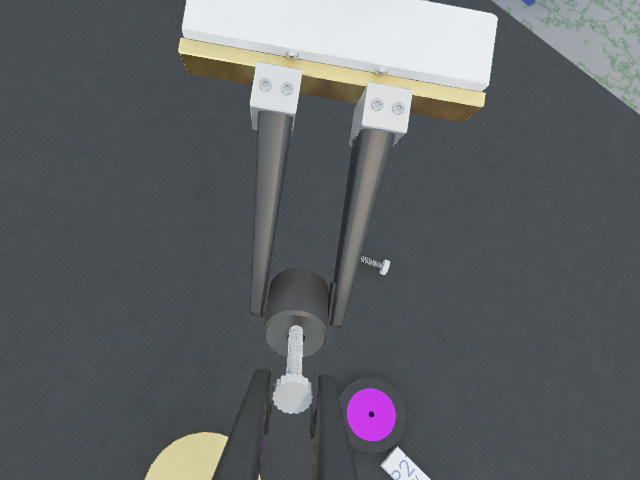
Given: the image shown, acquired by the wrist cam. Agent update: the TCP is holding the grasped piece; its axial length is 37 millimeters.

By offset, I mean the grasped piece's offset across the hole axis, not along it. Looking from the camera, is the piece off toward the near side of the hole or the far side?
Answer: Near side
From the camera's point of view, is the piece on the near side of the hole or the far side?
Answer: The near side.
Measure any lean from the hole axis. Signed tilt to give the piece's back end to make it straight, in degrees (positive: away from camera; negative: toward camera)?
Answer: +11°
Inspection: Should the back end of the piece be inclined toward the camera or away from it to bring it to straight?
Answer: The back end should be inclined 11° away from the camera.
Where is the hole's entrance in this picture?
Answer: (296, 337)
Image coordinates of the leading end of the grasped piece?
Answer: (296, 331)
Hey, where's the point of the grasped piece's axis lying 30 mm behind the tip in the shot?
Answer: (293, 384)
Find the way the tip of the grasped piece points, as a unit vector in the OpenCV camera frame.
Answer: [-0.01, -0.40, 0.92]
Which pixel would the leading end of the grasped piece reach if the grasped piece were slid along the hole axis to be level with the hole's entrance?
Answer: (296, 325)
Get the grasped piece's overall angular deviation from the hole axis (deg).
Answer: 11°
